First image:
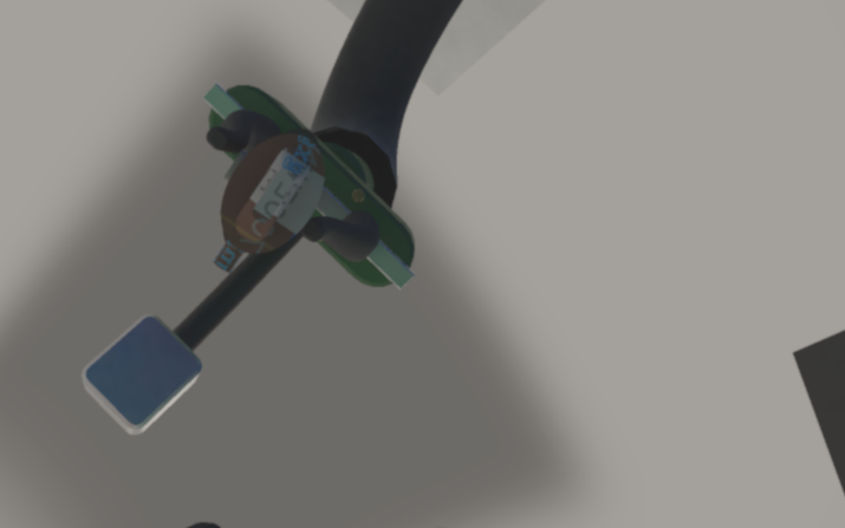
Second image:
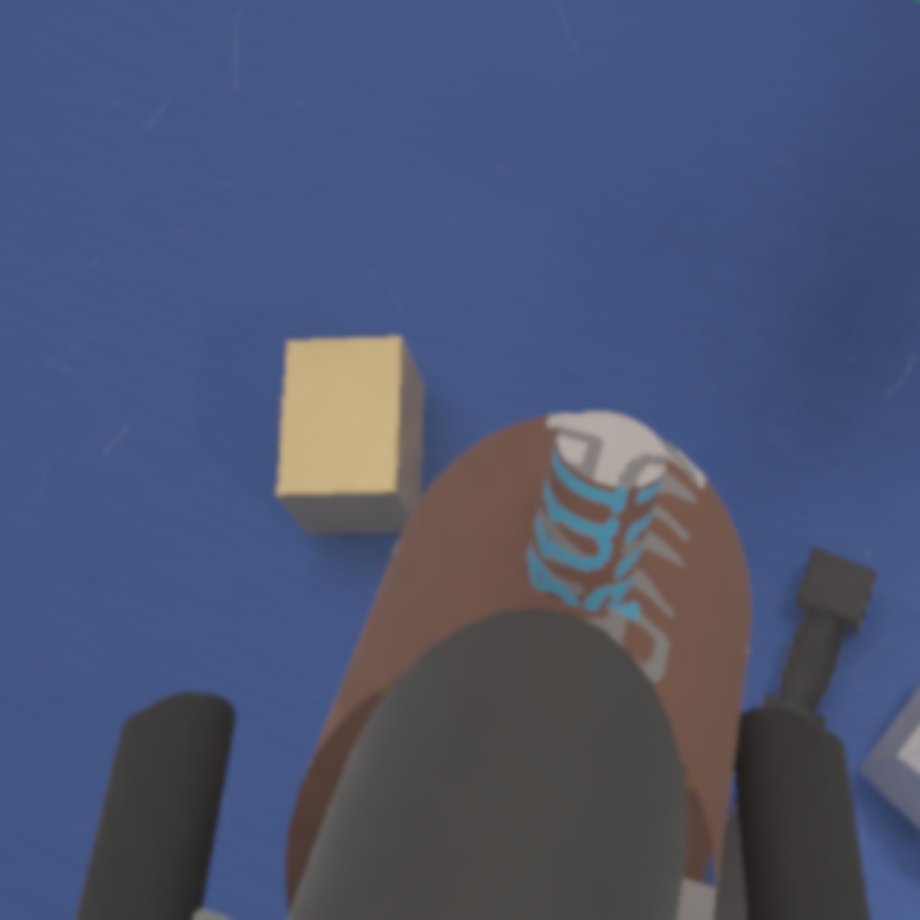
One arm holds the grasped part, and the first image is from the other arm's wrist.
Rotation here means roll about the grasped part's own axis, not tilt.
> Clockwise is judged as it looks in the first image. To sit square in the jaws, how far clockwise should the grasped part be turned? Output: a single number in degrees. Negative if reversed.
10.3
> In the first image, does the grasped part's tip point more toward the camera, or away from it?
toward
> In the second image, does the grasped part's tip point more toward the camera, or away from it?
away
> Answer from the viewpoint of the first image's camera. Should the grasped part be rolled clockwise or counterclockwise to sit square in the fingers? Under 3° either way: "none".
clockwise
